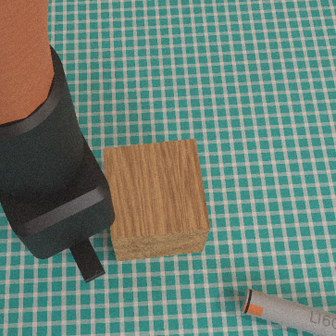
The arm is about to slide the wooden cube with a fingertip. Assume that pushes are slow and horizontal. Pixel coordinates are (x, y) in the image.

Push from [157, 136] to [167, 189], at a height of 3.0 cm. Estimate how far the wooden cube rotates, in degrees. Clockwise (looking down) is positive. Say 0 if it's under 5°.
25
